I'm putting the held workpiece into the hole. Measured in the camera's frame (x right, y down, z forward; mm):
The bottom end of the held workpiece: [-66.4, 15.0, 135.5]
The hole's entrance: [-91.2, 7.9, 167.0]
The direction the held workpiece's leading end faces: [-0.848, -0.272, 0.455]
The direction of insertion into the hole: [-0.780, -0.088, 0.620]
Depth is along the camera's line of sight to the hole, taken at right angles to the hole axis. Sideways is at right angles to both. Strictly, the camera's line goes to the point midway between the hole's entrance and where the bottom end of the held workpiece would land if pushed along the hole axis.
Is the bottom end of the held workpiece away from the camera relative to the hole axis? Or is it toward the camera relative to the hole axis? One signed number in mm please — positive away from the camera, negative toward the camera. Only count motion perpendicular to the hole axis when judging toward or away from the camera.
-7
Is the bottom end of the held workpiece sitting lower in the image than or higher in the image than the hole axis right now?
Lower
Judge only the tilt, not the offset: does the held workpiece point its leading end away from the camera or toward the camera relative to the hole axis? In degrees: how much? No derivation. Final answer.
Toward, 13°
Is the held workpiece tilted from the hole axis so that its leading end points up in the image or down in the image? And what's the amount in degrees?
Up, 7°
